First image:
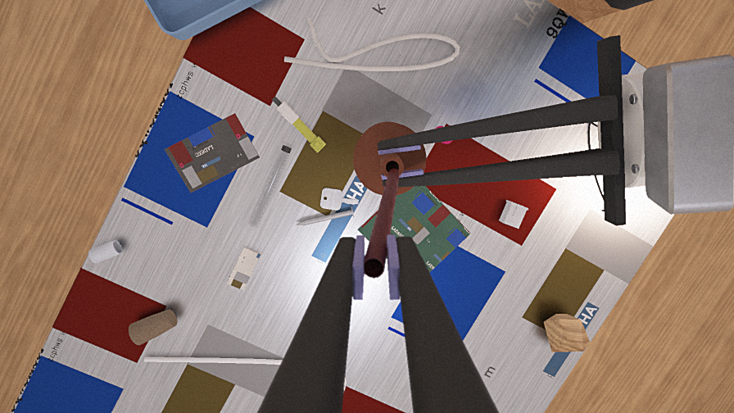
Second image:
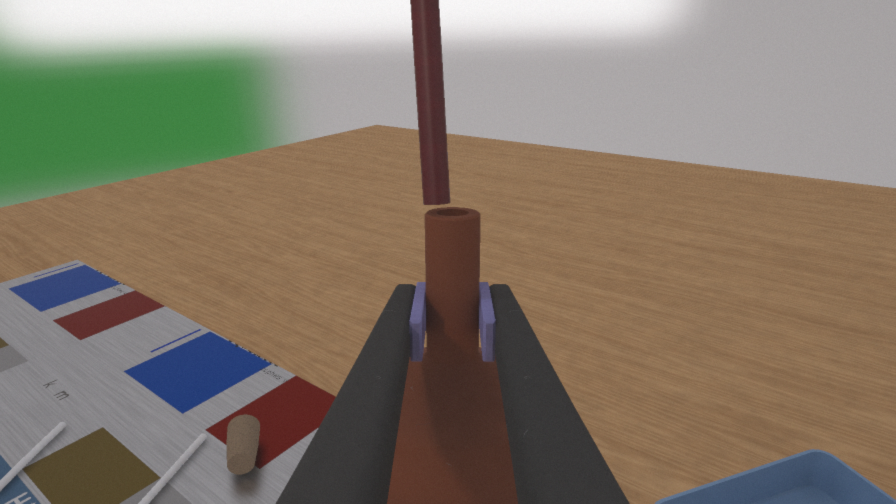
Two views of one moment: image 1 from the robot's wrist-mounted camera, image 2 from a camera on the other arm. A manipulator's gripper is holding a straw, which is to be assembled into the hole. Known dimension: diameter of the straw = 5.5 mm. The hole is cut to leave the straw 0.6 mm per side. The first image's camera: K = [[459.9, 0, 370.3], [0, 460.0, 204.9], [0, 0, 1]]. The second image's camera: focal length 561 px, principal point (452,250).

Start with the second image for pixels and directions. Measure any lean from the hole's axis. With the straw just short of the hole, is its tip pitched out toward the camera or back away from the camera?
Out toward the camera

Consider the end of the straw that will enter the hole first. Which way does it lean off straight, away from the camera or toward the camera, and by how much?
Toward the camera, 5°

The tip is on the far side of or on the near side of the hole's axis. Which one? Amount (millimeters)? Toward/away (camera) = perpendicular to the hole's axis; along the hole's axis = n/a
Near side, 0.4 mm
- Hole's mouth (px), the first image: (392,167)
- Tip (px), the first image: (394,174)
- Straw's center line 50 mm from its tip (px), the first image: (388,198)
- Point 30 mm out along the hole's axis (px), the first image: (394,174)
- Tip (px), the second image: (436,203)
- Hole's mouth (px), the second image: (452,212)
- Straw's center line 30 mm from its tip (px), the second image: (427,46)
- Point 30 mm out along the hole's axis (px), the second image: (452,55)
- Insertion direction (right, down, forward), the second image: [0.00, 0.96, 0.28]
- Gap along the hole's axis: 1.9 mm
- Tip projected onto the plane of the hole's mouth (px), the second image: (436,212)
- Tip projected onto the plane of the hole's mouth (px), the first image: (393,173)
